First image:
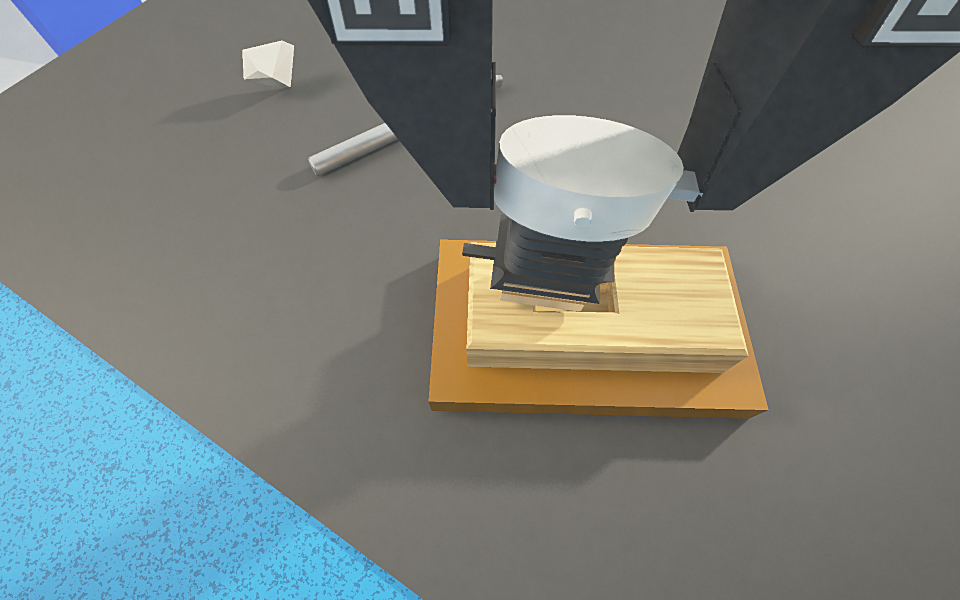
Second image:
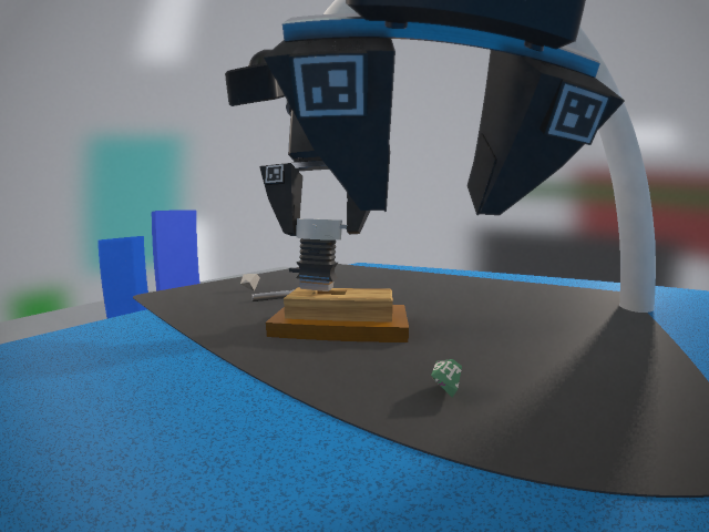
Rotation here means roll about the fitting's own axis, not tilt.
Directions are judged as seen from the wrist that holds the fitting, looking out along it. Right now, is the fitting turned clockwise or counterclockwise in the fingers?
clockwise
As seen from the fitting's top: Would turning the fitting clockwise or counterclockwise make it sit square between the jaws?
counterclockwise
